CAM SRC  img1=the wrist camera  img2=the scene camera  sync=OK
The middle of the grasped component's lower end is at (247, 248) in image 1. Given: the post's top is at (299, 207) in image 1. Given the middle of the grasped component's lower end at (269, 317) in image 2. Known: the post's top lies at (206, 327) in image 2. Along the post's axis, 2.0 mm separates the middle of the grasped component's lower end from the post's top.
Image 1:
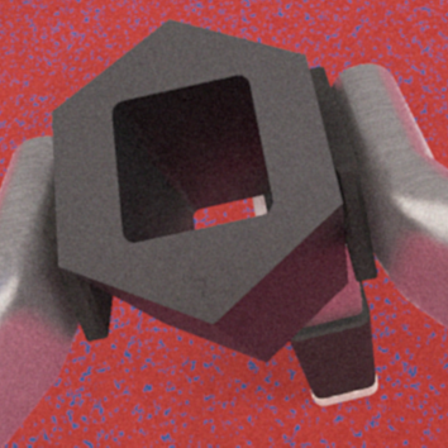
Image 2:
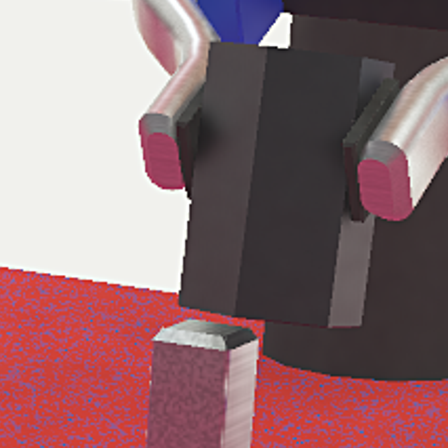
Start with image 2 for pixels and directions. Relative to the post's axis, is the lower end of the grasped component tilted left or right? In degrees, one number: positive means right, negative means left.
-3
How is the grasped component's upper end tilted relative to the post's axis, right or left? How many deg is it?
right, 3°
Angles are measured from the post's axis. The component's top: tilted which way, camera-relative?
Away from the camera.
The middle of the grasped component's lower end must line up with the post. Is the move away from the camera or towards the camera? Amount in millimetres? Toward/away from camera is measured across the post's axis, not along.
towards, 1.5 mm
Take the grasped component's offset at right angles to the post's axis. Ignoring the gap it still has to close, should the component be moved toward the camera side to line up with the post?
Yes
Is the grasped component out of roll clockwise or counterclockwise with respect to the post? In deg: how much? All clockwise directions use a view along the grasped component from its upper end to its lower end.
clockwise, 1°
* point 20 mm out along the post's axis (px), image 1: (282, 142)
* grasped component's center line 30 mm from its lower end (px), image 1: (208, 186)
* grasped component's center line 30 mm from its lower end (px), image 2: (294, 118)
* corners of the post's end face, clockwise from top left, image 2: (161, 328), (188, 317), (252, 327), (225, 337)
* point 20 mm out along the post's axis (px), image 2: (216, 196)
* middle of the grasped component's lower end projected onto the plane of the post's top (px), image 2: (268, 330)
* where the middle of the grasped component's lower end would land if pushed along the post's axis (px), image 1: (249, 253)
